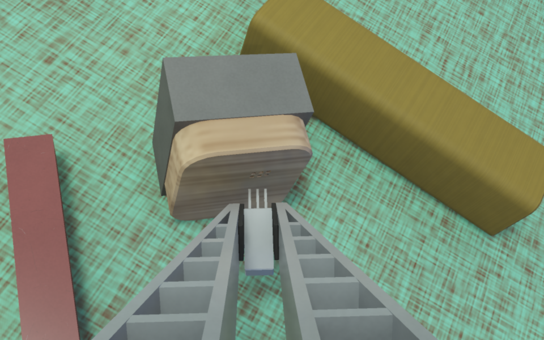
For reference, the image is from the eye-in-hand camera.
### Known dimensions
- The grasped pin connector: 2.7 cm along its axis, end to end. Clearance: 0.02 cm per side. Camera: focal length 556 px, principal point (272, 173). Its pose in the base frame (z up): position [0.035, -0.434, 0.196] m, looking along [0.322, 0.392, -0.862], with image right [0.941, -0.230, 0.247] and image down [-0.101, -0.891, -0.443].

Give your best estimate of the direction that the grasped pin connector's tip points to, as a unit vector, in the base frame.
[0.21, 0.98, -0.01]
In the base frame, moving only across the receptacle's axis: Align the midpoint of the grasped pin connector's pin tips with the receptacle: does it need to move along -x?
no
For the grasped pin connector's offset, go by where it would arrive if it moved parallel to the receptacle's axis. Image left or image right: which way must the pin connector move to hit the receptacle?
Image right
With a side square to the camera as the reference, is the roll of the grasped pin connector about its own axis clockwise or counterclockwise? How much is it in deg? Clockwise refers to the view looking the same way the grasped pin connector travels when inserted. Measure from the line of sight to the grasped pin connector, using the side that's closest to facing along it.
0°
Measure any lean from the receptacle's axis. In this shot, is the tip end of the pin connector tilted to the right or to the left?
It's tilted to the right.
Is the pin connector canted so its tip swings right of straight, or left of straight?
Right
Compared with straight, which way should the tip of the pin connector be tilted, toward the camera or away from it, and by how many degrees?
Toward the camera, 5°
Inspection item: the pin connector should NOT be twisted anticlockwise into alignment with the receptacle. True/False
True
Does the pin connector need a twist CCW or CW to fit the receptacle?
It needs a 13° twist CW.
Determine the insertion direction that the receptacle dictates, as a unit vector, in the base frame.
[0.00, 1.00, 0.00]
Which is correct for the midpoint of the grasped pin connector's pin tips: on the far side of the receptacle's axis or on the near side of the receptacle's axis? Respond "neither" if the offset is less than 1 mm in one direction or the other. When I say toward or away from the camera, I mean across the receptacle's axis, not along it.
near side
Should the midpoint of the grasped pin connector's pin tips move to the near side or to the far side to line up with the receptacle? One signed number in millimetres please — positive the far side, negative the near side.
2.7
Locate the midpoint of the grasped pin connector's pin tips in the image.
(257, 191)
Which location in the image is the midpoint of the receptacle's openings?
(260, 174)
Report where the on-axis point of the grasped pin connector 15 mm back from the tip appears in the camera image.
(258, 234)
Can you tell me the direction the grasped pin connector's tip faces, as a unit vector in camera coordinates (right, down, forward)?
[-0.03, -0.89, 0.46]
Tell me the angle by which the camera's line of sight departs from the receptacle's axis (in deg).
67
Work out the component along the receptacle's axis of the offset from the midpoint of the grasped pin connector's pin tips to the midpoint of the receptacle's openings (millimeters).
6.7
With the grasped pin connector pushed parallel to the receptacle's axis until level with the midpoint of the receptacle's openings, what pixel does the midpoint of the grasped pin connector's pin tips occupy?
(253, 172)
